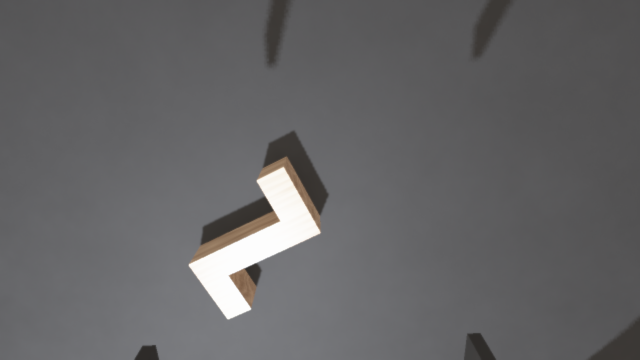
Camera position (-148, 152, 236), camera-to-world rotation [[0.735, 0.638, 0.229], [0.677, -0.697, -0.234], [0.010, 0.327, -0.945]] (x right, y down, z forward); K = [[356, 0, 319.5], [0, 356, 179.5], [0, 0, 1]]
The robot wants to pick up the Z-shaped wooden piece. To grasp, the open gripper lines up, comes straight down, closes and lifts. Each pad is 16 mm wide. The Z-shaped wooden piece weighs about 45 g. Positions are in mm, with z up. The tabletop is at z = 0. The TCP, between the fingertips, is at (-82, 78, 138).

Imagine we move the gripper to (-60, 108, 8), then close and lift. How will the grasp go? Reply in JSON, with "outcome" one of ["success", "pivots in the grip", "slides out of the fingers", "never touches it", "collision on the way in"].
{"outcome": "collision on the way in"}

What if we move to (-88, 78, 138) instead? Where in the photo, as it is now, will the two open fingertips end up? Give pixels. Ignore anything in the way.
(146, 353) and (453, 342)

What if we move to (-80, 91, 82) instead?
(226, 255) and (442, 247)
